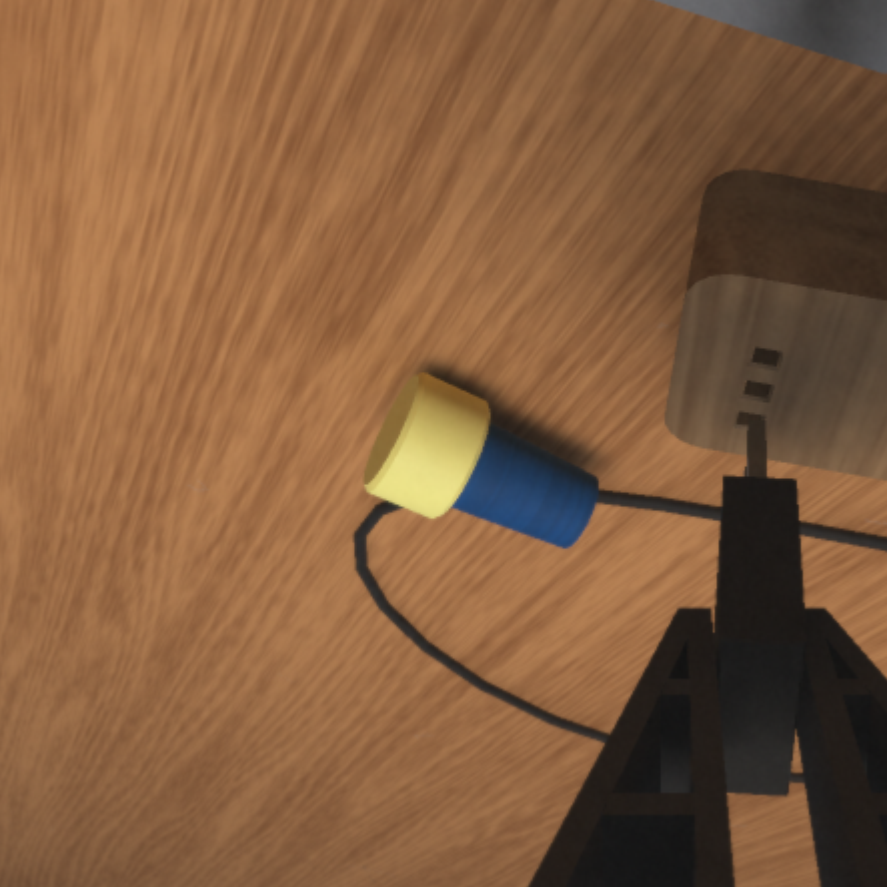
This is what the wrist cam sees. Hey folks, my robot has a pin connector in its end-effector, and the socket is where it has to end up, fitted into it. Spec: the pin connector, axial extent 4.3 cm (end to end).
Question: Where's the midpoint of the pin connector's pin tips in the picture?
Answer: (752, 473)

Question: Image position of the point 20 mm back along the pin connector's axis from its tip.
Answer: (753, 573)

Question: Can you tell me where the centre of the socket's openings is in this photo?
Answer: (756, 391)

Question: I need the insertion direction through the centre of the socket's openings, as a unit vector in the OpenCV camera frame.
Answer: [0.14, -0.77, 0.62]

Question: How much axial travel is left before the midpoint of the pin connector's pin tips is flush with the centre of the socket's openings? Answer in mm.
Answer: 15.0 mm

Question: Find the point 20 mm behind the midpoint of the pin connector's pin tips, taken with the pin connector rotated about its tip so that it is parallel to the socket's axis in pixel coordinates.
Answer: (737, 603)

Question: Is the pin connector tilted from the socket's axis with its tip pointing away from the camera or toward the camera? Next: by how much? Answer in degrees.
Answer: away, 18.7°

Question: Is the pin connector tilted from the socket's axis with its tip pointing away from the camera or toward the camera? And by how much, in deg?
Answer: away, 18.7°

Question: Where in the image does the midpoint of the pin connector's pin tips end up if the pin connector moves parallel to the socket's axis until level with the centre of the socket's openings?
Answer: (762, 388)

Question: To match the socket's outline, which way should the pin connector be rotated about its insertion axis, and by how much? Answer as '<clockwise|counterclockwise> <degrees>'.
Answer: clockwise 6.2

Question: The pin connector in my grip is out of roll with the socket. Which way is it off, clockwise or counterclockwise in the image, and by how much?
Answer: Counterclockwise, by 6.2°.

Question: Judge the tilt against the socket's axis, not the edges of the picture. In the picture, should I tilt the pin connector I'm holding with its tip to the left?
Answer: No

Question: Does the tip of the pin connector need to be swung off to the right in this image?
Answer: Yes.

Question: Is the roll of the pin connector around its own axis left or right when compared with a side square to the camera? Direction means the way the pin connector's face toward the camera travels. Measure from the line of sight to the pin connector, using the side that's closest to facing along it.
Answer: right
